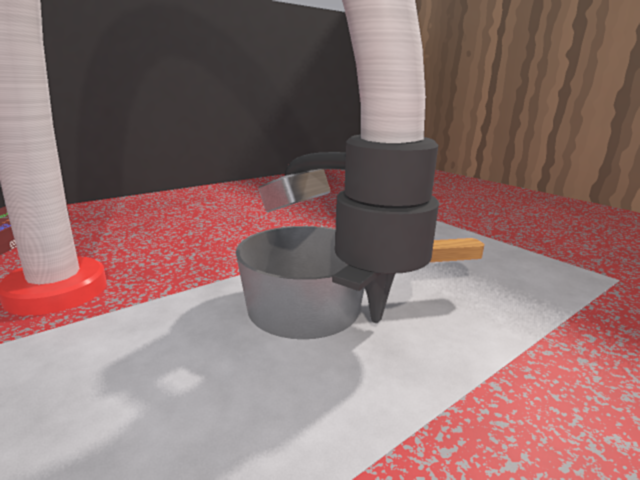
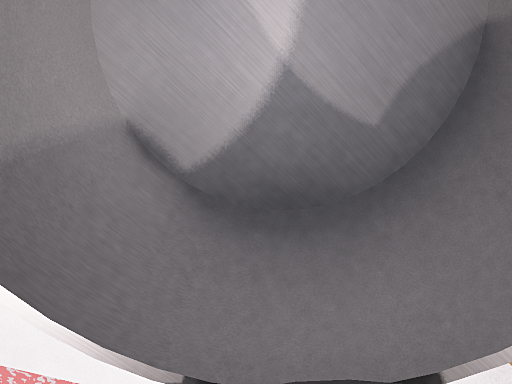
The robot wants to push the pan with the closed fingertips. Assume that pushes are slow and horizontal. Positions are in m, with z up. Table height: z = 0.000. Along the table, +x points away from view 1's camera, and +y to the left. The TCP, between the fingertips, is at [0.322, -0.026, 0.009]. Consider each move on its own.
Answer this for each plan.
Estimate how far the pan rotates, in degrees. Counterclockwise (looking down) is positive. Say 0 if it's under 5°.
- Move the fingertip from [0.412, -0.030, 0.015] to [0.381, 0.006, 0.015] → 0
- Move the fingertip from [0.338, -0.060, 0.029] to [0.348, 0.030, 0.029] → -24
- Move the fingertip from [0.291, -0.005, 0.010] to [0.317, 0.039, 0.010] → -17
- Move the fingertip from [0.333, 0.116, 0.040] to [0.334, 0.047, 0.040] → 18
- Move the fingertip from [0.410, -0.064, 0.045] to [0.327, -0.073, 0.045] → -35
